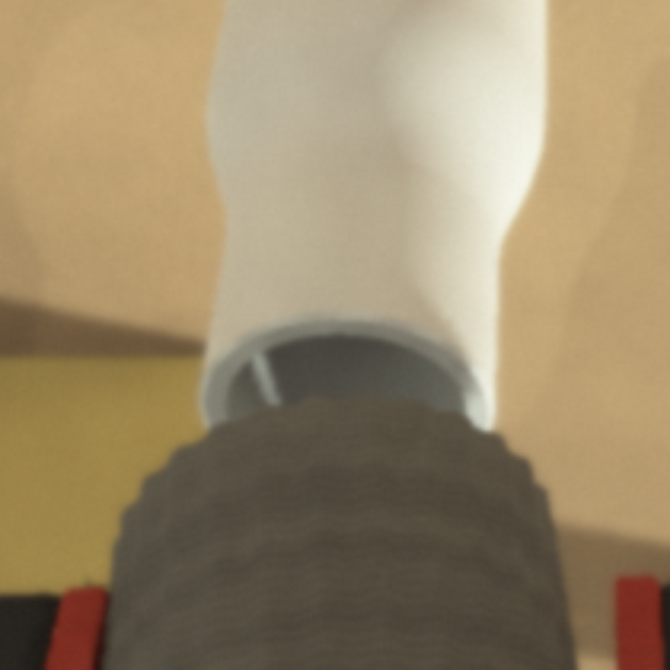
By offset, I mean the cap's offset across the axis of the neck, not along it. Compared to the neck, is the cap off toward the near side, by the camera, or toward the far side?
Toward the far side, 1 mm.
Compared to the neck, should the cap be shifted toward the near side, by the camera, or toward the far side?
Toward the near side, 1 mm.
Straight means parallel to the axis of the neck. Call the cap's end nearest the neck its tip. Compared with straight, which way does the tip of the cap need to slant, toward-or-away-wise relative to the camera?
Toward the camera
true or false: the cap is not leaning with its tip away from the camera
false
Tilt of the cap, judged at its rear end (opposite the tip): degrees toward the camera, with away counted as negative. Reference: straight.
7°
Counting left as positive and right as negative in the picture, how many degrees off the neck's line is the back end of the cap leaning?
-7°
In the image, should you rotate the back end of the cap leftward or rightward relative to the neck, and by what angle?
Leftward, 7°
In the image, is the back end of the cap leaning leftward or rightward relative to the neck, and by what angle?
Rightward, 7°
